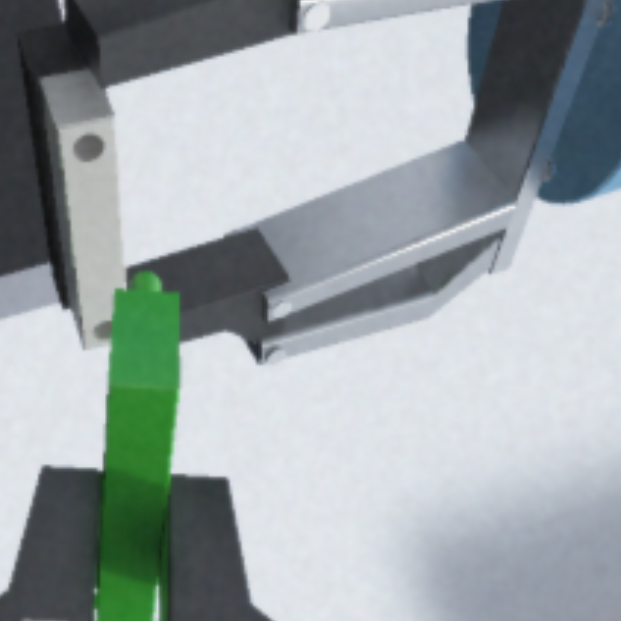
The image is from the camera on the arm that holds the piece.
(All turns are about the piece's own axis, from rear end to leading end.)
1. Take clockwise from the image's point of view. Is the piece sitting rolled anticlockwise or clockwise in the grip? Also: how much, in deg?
0 degrees
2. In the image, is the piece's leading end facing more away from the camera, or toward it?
away
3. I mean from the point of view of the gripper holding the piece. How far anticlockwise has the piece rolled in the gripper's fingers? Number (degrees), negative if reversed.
0
